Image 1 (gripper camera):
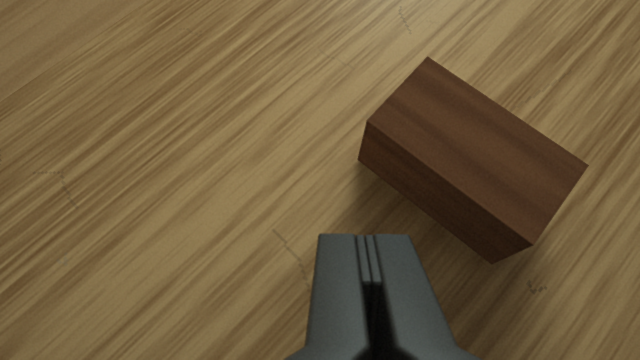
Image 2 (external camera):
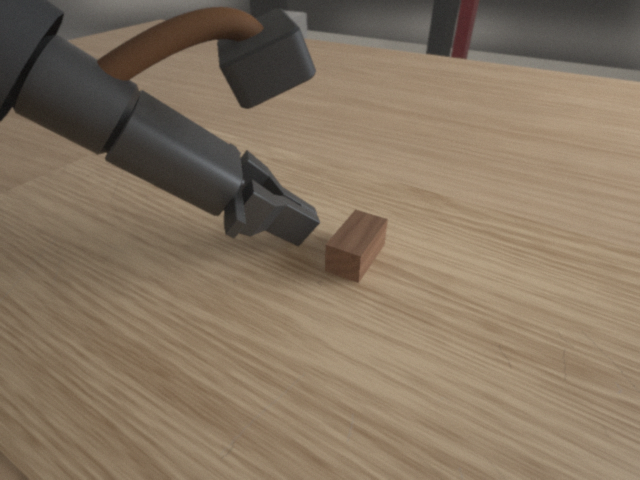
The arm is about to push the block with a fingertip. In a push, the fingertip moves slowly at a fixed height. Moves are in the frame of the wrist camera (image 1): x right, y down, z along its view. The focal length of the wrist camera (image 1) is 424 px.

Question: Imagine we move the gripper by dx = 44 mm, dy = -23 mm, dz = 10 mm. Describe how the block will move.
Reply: It slides, and turns counterclockwise by about 50° (seen from above).

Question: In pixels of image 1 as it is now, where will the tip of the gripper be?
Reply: (543, 172)

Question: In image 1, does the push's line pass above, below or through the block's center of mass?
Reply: Below it
